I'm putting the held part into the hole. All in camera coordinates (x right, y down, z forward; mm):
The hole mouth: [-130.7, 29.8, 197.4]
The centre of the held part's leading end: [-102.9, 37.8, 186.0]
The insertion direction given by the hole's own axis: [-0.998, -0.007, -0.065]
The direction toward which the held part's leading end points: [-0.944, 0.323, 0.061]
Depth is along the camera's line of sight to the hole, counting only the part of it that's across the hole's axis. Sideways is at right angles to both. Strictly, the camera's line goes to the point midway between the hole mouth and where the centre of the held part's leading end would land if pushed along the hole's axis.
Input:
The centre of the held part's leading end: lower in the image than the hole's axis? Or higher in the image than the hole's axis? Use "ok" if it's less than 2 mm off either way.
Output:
Lower

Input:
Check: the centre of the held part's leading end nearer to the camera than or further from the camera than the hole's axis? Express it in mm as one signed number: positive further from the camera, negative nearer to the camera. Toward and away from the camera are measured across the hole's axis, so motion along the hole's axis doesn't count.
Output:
-11.7

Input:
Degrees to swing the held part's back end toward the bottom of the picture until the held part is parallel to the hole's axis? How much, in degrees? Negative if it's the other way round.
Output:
18

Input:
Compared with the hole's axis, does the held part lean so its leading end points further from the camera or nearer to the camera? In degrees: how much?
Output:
Further, 11 degrees
